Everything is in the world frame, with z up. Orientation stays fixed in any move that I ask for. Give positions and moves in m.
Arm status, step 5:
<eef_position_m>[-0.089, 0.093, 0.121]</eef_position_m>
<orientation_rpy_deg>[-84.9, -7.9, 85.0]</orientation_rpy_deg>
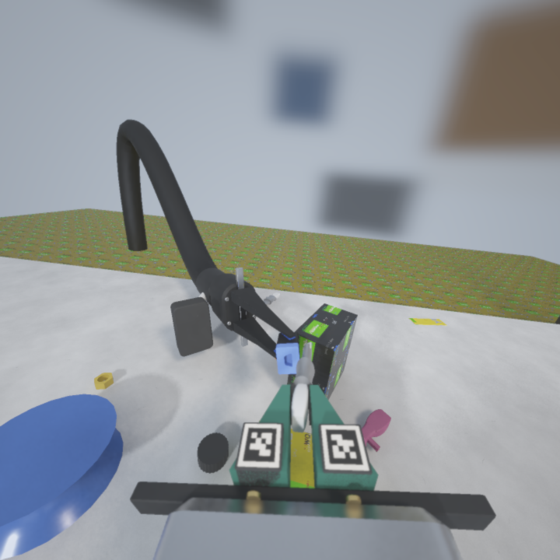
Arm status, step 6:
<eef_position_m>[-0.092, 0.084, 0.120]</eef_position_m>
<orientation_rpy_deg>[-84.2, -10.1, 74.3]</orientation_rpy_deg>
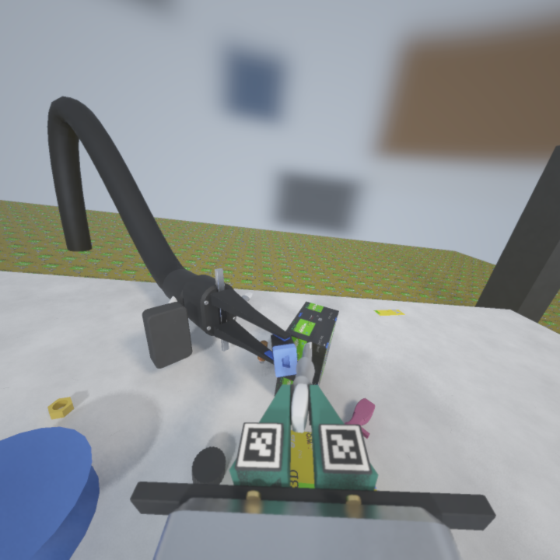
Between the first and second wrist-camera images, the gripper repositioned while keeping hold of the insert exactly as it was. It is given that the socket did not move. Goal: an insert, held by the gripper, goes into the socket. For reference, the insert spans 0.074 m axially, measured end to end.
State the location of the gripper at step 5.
[-0.089, 0.093, 0.121]
